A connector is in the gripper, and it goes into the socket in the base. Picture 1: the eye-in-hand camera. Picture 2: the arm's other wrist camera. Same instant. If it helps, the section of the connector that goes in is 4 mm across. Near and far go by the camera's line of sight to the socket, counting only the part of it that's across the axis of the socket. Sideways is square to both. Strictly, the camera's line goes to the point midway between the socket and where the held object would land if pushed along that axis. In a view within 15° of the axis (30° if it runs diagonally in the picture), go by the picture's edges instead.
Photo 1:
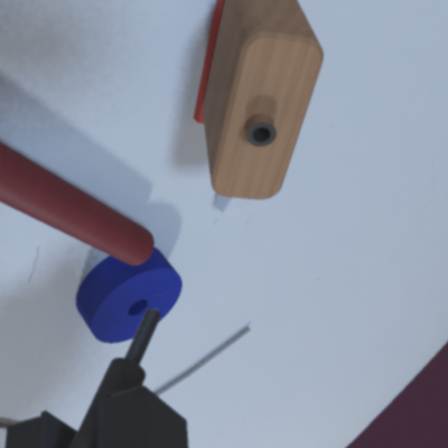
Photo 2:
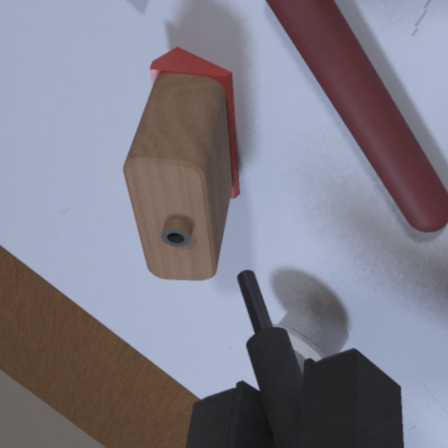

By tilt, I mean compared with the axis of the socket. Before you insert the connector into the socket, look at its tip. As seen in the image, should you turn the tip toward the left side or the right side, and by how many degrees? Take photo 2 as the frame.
The right side, 20 degrees

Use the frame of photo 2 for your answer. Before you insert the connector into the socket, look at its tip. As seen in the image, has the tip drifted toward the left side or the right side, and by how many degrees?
The left side, 20 degrees

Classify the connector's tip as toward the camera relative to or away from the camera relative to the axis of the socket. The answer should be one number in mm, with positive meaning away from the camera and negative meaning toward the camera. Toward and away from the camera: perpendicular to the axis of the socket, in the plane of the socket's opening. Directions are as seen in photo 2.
-35

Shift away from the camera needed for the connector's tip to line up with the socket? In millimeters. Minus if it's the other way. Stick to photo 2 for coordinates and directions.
35

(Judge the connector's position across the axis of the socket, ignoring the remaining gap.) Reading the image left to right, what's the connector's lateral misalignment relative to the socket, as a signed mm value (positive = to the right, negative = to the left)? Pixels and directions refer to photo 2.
+18 mm

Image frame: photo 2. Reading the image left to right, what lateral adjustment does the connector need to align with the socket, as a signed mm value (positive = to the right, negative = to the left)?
-18 mm
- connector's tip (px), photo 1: (154, 311)
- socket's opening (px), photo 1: (261, 134)
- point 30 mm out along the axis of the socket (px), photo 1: (280, 213)
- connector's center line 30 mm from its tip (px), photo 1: (108, 412)
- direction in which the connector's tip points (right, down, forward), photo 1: [0.26, -0.67, 0.69]
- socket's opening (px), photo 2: (175, 238)
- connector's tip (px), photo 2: (245, 273)
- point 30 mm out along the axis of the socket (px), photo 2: (153, 326)
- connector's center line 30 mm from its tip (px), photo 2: (283, 389)
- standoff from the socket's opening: 35 mm
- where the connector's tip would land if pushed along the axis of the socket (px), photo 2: (261, 167)
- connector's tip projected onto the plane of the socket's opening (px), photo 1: (153, 214)

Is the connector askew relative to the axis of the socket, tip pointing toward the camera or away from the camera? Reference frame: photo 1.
away

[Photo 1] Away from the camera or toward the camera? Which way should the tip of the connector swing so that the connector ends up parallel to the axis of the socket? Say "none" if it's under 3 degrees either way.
toward
